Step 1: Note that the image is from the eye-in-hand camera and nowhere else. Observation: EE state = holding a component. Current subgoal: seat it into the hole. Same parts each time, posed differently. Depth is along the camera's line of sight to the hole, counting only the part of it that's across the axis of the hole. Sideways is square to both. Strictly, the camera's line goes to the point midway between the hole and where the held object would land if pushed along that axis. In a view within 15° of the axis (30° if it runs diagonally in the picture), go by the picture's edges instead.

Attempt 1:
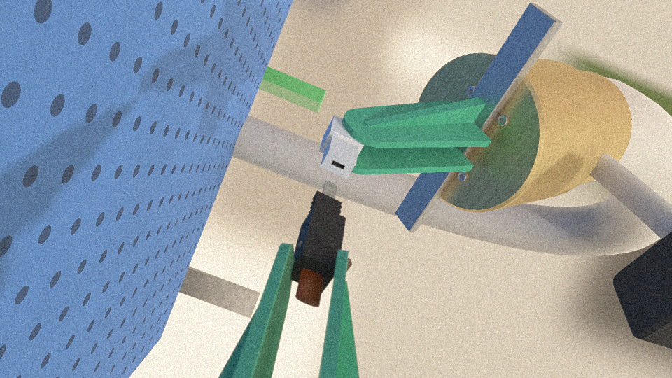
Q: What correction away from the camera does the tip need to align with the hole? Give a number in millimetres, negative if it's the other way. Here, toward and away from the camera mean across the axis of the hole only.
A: -5.1
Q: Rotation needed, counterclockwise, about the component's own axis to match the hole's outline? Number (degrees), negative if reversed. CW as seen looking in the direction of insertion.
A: +1.6
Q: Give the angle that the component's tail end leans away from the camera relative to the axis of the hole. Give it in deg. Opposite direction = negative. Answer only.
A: -1.1
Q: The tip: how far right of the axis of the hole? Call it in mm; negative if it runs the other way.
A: -1.3
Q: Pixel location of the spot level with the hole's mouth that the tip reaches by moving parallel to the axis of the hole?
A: (332, 176)

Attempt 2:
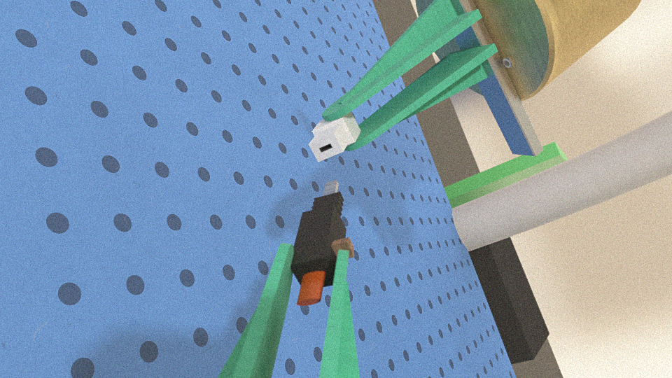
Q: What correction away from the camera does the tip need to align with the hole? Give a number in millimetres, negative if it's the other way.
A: -6.0
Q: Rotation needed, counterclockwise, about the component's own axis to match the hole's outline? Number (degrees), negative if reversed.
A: +7.7
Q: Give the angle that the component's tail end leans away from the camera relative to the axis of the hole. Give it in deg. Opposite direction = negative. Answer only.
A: +3.8
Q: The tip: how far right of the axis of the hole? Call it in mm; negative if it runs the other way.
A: +8.1
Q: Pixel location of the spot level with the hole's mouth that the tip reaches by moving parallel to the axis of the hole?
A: (337, 172)

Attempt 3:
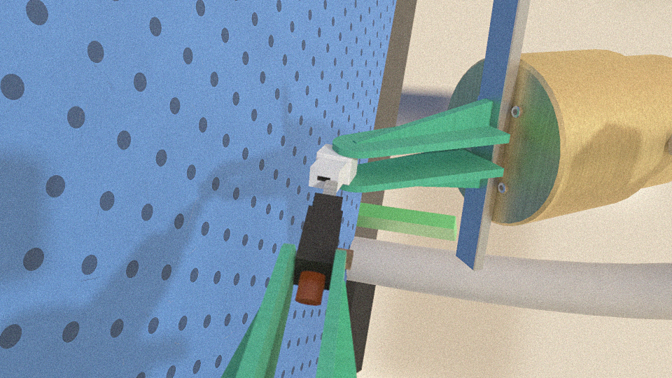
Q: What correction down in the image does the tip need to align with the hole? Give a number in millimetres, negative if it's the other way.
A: -0.5
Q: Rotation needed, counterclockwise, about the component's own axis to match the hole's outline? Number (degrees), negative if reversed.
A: +3.8
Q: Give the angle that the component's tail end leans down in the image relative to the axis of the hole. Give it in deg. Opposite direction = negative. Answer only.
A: +13.8
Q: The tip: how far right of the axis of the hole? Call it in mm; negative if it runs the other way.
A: +3.1
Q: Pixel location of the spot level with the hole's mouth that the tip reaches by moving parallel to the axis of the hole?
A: (332, 181)

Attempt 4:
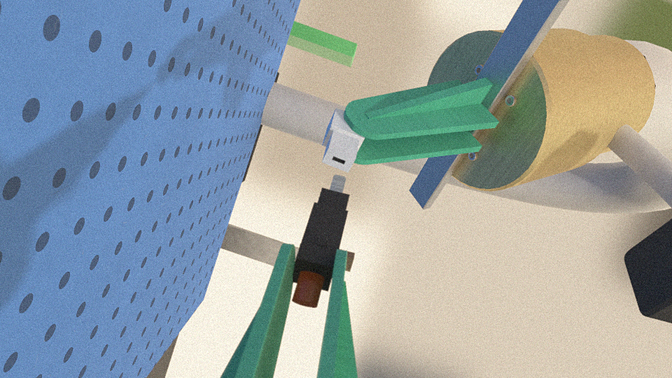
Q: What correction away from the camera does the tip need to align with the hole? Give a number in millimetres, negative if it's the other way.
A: +1.4
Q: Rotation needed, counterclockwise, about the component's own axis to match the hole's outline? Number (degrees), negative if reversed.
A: -10.8
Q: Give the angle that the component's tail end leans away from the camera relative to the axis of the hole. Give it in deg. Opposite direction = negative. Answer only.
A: -2.4
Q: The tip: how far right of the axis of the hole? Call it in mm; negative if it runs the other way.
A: +1.8
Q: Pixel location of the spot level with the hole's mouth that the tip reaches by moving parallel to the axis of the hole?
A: (344, 158)

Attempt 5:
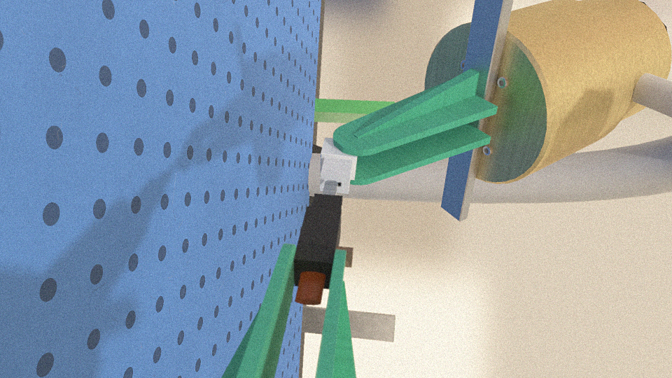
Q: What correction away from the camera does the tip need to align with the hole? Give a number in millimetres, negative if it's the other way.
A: +3.7
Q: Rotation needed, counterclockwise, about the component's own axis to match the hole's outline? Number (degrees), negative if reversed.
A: -2.1
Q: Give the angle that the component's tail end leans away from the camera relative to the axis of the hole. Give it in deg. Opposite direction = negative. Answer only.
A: 0.0
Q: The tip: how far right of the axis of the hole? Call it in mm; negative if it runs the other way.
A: -1.1
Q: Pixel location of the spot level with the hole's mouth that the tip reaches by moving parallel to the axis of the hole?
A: (333, 174)
